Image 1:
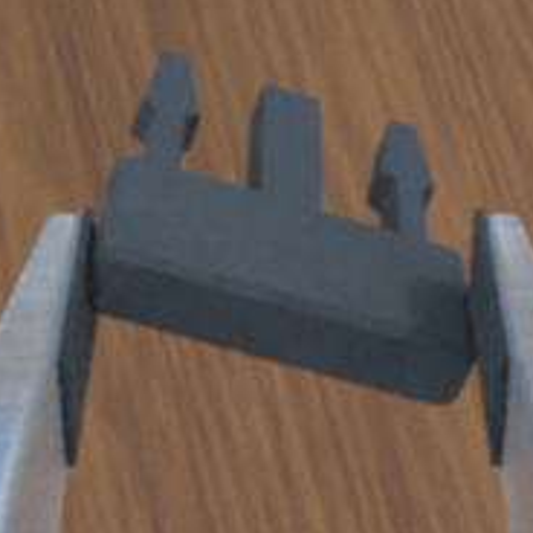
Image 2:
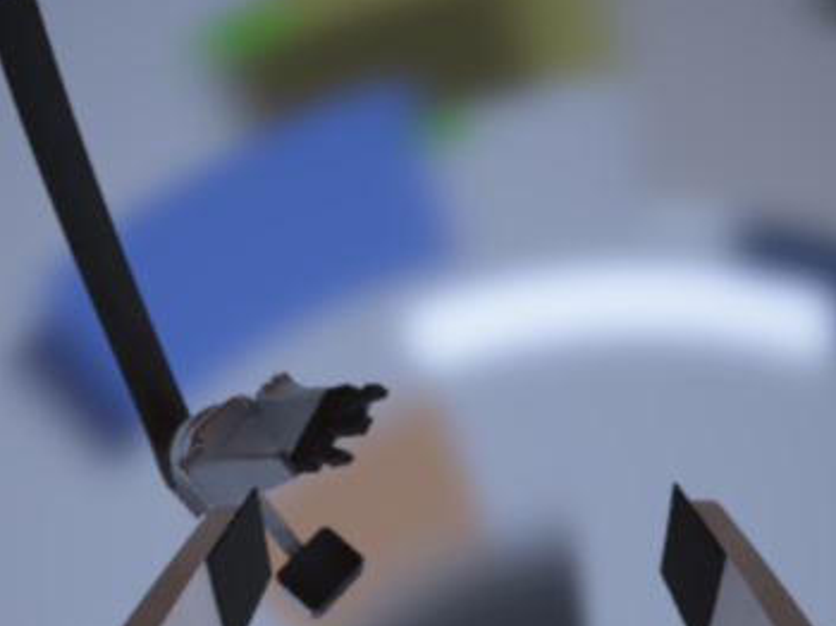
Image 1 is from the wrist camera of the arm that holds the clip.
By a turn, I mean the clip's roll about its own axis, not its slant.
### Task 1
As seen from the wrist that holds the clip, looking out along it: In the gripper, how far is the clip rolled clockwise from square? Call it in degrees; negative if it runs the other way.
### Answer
19
